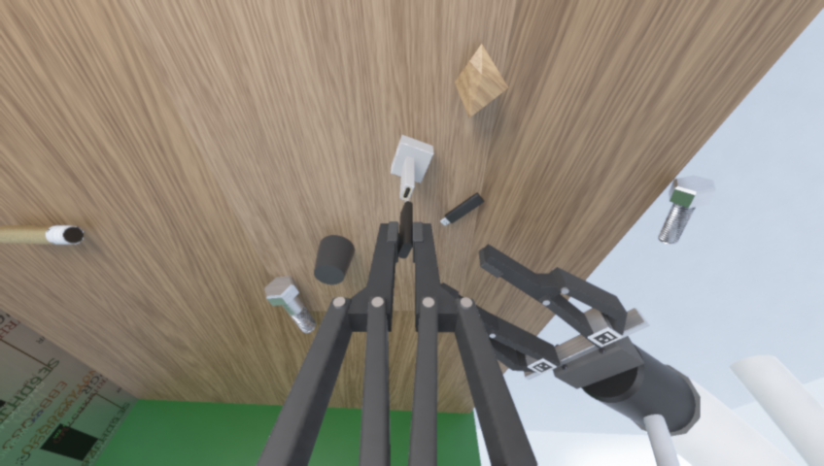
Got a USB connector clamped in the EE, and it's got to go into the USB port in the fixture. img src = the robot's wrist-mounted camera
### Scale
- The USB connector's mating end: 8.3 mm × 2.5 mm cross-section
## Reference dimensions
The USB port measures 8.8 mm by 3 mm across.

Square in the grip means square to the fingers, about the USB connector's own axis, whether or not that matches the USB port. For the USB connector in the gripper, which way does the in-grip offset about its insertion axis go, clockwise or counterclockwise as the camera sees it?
clockwise
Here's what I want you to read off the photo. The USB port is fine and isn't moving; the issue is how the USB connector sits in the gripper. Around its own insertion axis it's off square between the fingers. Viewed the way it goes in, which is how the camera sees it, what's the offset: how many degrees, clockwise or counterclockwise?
20 degrees clockwise
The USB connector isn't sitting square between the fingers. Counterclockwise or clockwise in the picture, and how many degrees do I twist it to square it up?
Counterclockwise, 20°
